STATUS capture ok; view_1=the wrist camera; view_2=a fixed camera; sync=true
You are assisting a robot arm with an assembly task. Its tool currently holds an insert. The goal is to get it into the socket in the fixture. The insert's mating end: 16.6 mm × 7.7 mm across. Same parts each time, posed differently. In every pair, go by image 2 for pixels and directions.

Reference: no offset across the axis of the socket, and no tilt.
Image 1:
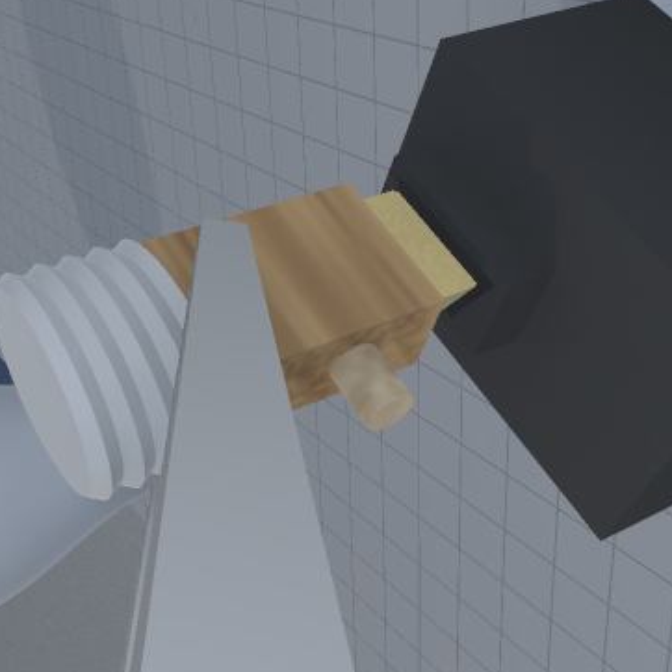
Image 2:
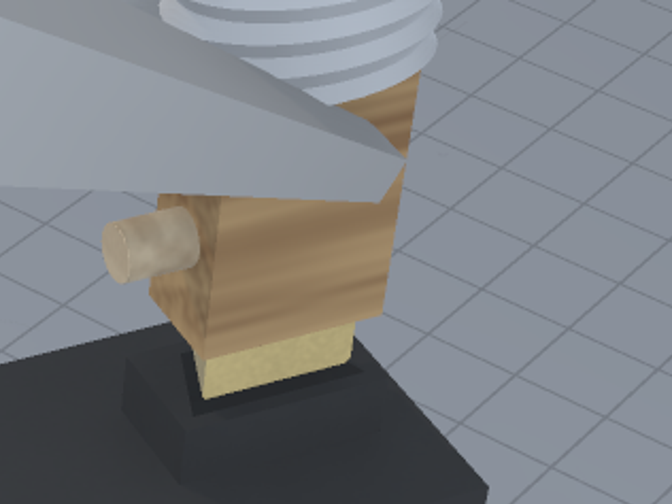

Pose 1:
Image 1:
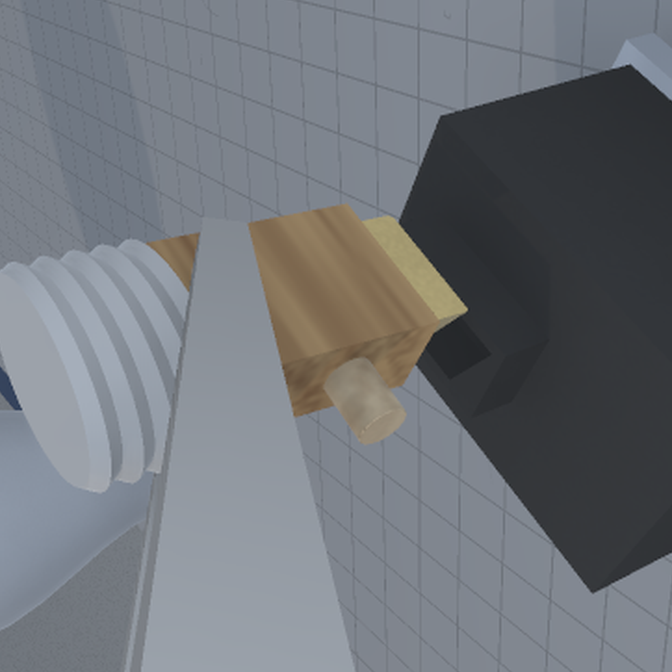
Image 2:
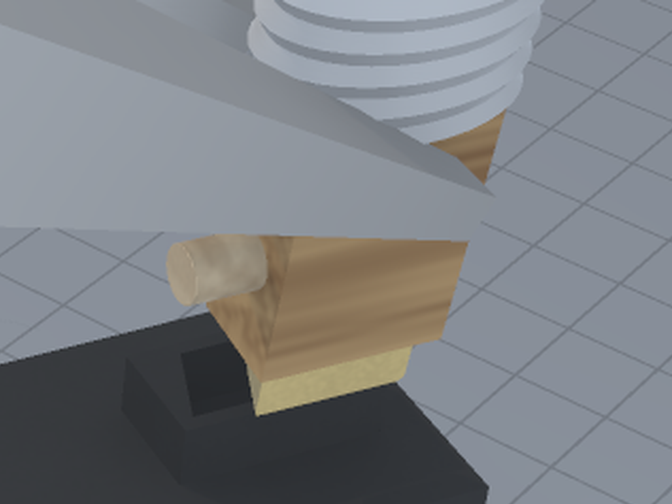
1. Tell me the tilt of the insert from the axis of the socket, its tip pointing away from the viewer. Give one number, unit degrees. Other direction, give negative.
5
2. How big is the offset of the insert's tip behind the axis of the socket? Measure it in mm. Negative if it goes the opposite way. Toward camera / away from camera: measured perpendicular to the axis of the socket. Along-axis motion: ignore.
-4.0
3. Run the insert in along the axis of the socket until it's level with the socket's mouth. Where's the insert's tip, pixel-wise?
(307, 397)
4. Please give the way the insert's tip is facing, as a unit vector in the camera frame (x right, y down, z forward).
[-0.07, 0.67, 0.74]

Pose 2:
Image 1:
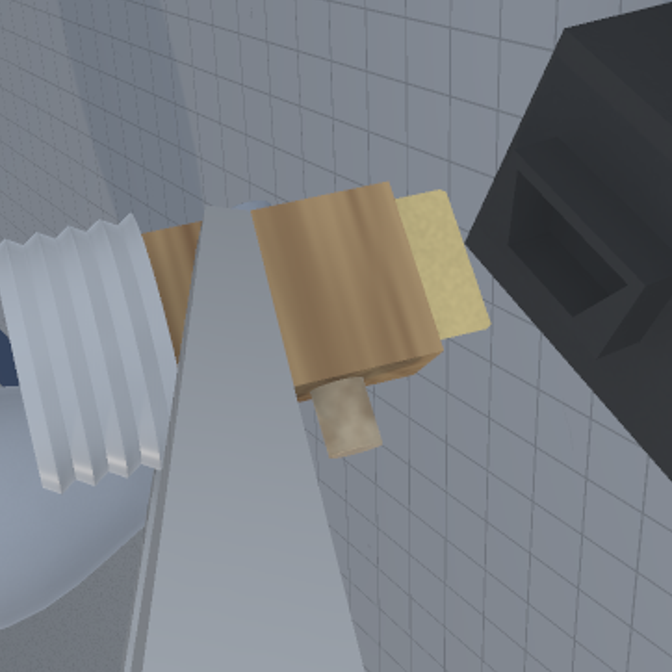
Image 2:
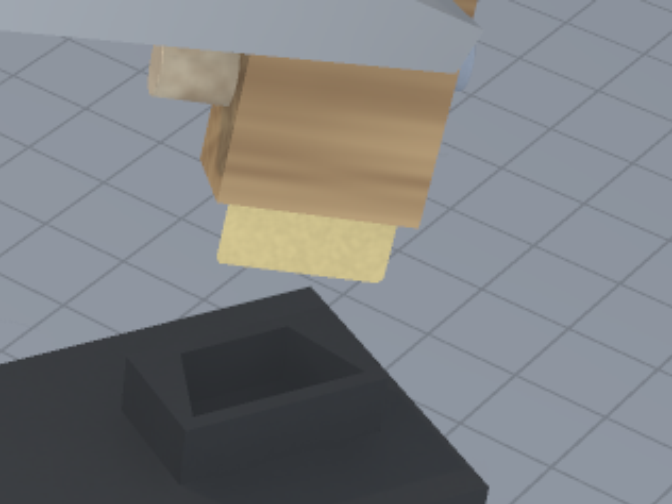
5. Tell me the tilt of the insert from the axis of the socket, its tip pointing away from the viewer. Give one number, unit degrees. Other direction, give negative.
-15
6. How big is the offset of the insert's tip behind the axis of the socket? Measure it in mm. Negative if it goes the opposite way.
1.6
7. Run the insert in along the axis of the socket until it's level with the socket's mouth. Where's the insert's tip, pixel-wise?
(278, 359)
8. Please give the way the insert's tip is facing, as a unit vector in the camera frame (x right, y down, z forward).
[-0.15, 0.86, 0.48]

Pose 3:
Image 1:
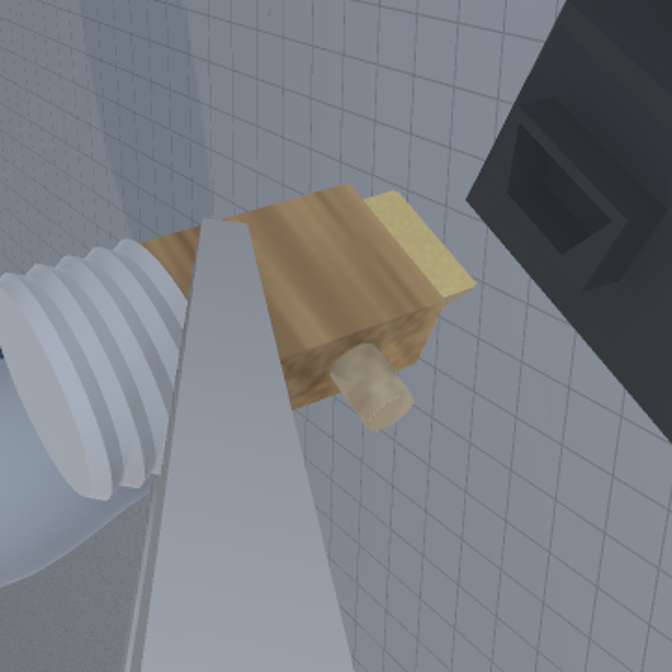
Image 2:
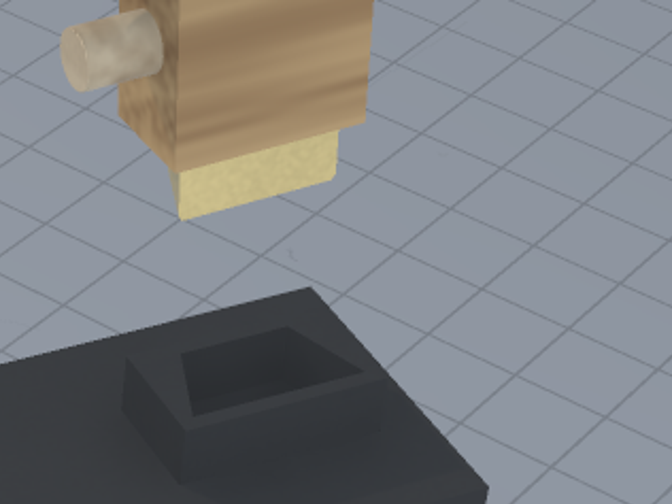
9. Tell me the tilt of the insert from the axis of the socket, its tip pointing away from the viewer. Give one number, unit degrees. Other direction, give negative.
-2
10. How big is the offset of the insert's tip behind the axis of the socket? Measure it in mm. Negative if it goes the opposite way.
-2.3
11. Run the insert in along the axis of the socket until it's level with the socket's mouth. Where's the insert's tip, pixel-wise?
(215, 376)
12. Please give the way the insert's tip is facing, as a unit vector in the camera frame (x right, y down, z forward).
[0.05, 0.76, 0.65]

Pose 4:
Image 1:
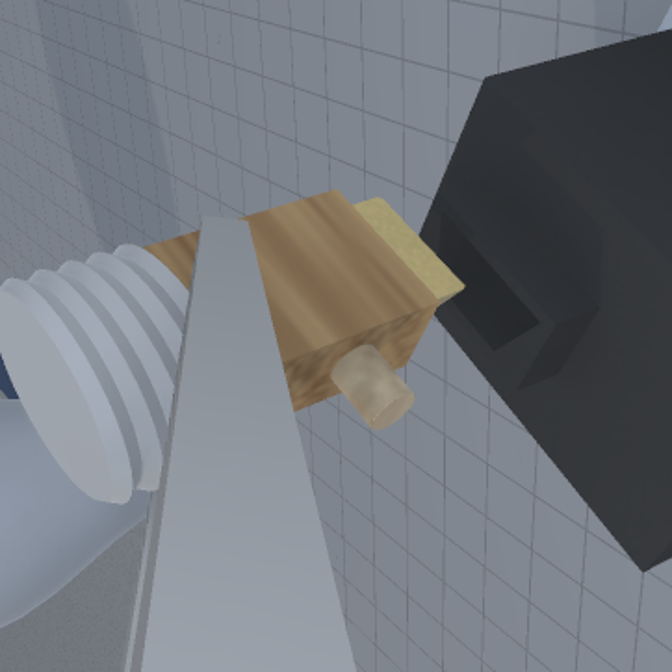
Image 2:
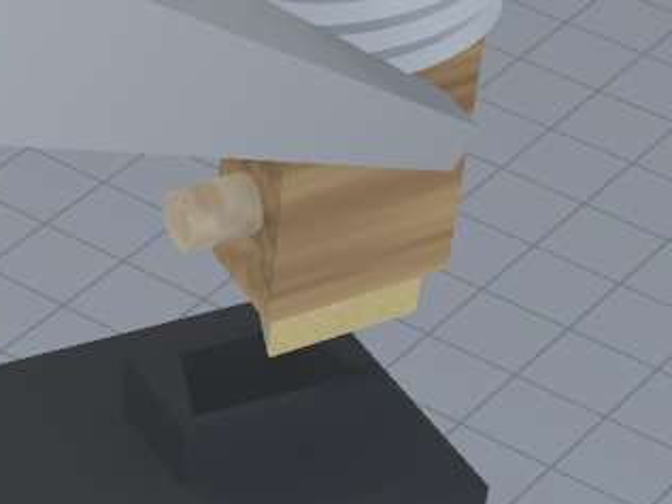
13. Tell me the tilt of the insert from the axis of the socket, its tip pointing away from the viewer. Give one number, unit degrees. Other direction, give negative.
6
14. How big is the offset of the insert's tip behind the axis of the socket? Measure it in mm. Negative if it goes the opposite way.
3.2
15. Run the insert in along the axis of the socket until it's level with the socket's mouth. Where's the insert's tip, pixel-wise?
(317, 354)
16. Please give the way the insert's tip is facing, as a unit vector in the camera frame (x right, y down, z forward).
[0.03, 0.67, 0.74]
